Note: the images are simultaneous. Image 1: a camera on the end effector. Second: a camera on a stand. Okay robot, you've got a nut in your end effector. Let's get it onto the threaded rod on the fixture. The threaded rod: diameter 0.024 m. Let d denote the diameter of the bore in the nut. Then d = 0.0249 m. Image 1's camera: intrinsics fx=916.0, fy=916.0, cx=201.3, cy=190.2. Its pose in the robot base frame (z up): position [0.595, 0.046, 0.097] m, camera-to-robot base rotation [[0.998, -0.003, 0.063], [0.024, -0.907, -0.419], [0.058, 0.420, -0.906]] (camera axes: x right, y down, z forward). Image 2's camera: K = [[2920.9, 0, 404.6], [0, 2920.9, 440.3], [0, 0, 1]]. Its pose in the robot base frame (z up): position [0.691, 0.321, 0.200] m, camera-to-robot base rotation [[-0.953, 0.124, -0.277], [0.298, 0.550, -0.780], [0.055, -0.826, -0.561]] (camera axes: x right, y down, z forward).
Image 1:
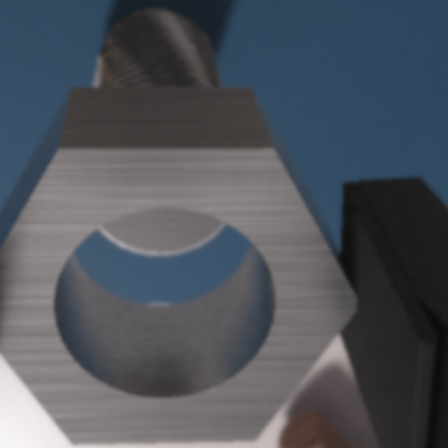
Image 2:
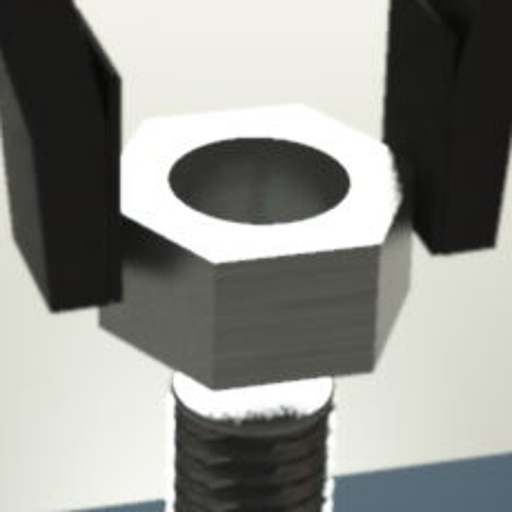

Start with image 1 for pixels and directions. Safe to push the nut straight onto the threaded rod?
Yes. It's lined up and straight, so guide it straight on.
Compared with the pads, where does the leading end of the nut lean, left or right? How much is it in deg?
0°
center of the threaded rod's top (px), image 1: [161, 186]
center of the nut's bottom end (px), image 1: [161, 225]
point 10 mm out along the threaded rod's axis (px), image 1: [162, 217]
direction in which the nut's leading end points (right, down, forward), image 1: [-0.06, -0.42, 0.91]
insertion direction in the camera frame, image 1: [-0.06, -0.42, 0.91]
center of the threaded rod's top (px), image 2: [252, 381]
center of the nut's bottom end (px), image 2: [256, 309]
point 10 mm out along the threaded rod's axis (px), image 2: [254, 321]
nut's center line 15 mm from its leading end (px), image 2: [258, 214]
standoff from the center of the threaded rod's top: 12 mm
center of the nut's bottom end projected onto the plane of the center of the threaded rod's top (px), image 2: [253, 381]
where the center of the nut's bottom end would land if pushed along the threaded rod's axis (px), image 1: [159, 188]
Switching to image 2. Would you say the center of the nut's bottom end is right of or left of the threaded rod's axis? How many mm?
0 mm
